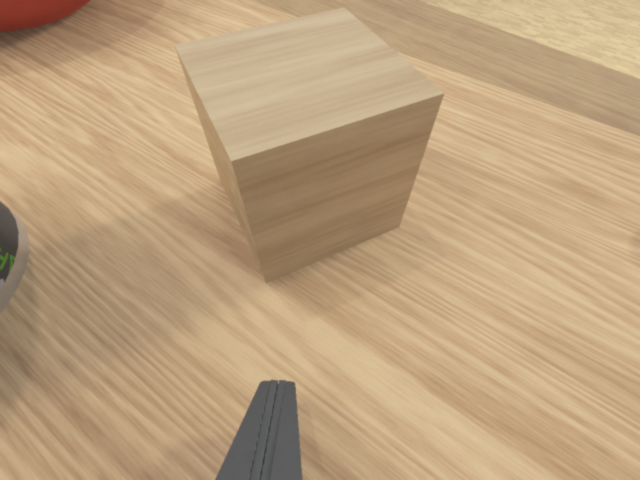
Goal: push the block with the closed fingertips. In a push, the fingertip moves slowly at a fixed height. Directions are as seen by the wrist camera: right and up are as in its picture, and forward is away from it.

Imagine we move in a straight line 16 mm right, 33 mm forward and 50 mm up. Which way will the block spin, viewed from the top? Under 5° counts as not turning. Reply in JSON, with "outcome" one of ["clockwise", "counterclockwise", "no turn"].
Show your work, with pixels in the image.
The push goes from [278, 389] to [337, 199].
In the image, it goes mostly up.
The center of mass is at [303, 149]. Projected to the push's height, it's at [305, 187].
The push's line passes right of the center of mass.
Pushing up, right of the center of mass, turns it counterclockwise.
Answer: {"outcome": "counterclockwise"}
